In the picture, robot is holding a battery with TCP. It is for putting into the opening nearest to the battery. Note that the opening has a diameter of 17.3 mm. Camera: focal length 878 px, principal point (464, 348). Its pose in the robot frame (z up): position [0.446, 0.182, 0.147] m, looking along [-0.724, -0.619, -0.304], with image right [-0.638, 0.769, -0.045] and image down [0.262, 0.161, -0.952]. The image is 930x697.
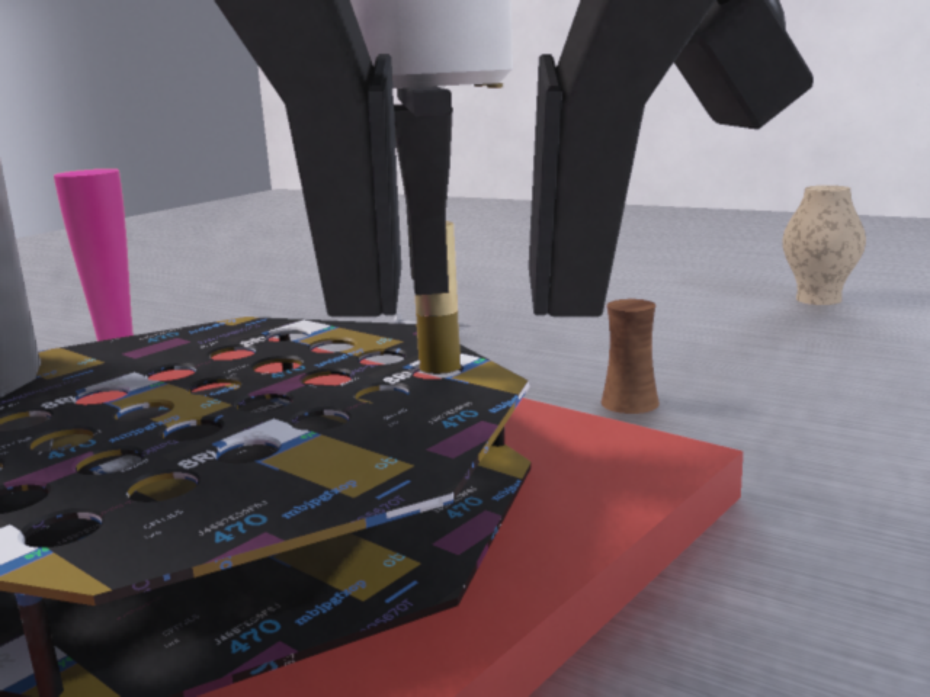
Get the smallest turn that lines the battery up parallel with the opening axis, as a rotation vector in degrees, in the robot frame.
[0, 0, 0]
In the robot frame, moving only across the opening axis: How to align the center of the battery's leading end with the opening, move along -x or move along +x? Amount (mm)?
0.9 mm +x
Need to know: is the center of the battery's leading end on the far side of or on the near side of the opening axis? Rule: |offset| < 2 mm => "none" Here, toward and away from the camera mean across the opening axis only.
none
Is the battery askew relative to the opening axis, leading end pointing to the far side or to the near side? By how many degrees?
1° to the near side
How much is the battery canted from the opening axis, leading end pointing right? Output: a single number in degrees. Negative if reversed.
0
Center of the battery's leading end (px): (440, 368)
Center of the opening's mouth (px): (436, 369)
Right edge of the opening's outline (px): (461, 367)
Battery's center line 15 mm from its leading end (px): (437, 326)
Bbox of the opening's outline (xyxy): [411, 361, 461, 377]
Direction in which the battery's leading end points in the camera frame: [0.05, 0.95, 0.30]
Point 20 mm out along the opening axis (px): (433, 313)
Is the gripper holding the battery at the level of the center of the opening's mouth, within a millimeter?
Yes
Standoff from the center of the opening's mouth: 0.2 mm
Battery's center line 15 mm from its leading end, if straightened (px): (437, 326)
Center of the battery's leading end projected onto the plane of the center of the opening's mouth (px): (440, 368)
